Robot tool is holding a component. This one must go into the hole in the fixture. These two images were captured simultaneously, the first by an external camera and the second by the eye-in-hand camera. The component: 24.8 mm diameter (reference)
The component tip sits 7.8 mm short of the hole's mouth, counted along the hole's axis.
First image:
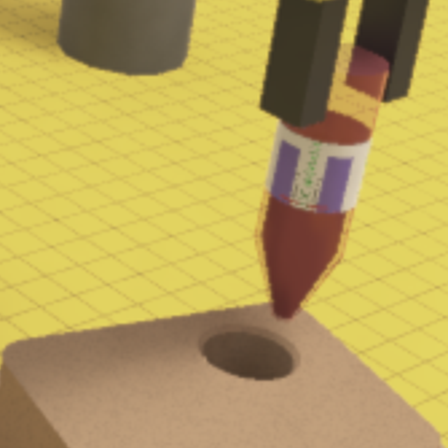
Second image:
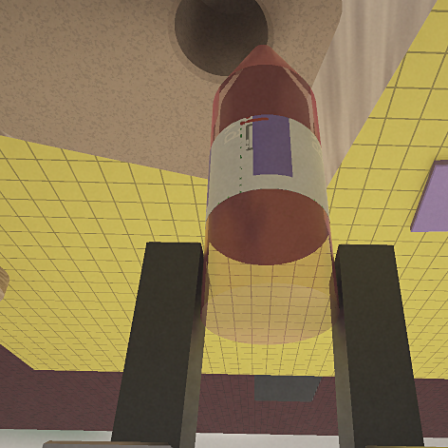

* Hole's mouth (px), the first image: [249, 351]
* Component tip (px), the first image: [282, 316]
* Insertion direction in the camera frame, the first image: [-0.11, 0.89, 0.44]
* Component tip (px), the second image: [262, 56]
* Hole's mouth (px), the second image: [221, 36]
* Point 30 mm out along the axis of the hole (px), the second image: [213, 111]
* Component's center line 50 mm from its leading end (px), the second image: [267, 203]
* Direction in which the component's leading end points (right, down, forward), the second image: [-0.02, -0.87, 0.49]
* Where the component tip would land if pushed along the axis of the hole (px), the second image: [263, 38]
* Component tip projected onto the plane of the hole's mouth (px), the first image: [277, 340]
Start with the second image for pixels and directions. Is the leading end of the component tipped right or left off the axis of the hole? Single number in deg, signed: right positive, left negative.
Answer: -2.0
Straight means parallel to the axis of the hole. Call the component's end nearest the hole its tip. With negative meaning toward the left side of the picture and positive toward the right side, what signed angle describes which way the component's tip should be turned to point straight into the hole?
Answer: +2.0°
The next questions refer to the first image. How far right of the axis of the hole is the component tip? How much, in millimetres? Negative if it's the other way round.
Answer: 7.1
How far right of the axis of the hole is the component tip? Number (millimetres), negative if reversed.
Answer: 7.1
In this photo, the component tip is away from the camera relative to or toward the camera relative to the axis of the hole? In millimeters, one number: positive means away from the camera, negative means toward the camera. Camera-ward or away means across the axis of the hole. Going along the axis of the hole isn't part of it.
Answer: 9.1
